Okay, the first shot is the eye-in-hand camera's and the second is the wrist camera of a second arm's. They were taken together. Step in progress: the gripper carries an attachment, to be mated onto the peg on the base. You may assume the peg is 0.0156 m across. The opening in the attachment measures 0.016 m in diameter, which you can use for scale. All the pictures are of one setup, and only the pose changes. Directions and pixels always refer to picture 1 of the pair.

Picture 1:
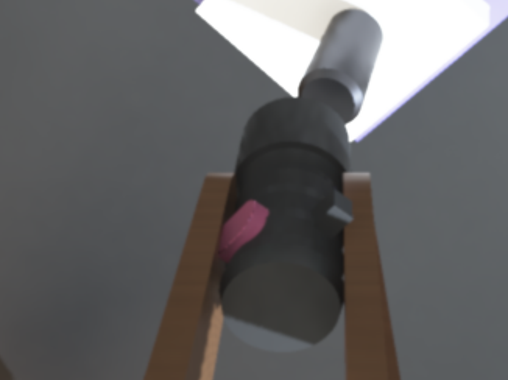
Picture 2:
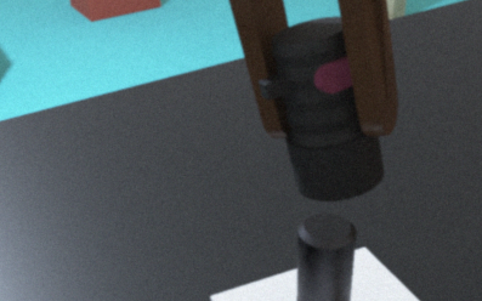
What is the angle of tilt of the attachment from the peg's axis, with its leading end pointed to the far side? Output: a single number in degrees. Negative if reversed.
5.3

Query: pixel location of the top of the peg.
(327,101)

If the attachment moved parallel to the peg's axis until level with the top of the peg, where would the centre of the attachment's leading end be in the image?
(316,97)

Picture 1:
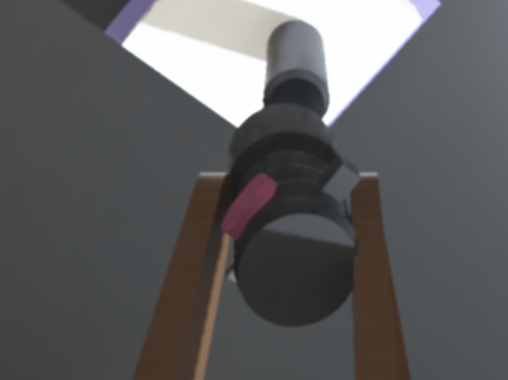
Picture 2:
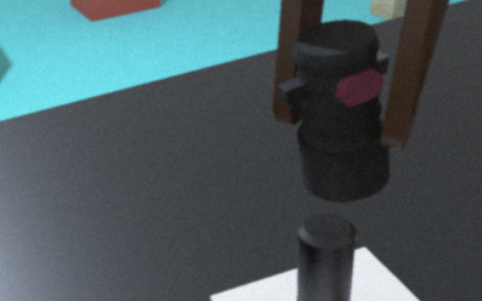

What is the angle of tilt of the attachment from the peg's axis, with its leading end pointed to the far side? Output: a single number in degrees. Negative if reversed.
7.6

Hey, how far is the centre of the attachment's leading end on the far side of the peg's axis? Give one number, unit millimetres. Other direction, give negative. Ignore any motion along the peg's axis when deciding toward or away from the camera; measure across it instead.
4

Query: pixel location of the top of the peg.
(296,103)

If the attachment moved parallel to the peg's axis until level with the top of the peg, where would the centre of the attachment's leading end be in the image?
(283,117)

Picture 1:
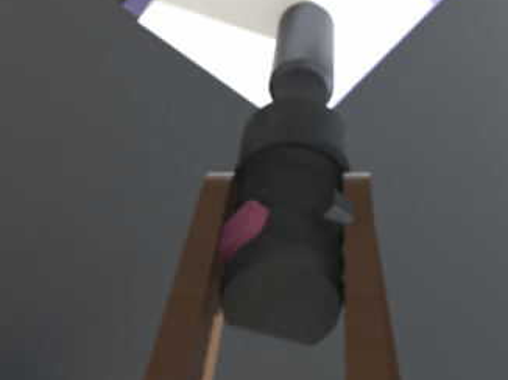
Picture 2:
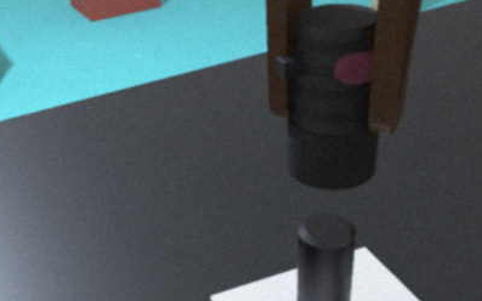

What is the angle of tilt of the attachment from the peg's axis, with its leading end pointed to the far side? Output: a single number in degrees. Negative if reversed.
0.0

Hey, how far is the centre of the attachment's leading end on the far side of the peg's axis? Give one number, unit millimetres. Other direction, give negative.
0

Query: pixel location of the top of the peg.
(300,91)

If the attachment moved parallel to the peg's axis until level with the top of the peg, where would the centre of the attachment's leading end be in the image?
(300,91)

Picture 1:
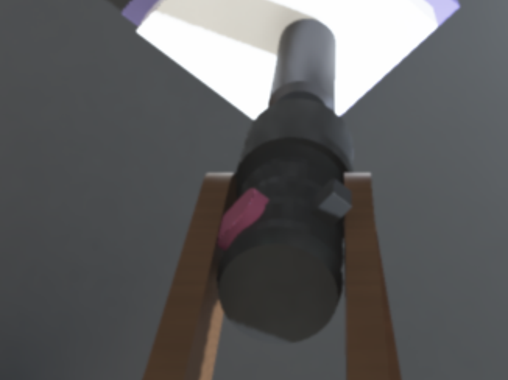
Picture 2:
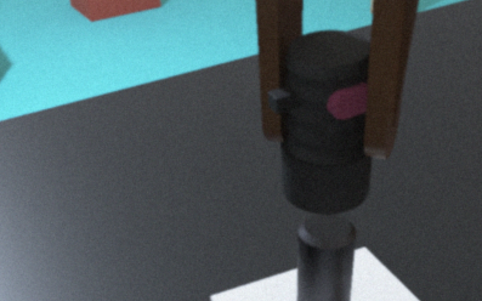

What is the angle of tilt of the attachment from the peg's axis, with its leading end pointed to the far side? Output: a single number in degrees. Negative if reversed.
5.7

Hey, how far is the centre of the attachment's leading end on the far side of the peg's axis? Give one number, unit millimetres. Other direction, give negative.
-2

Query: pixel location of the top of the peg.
(300,114)

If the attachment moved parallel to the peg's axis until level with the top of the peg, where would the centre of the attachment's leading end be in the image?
(303,107)
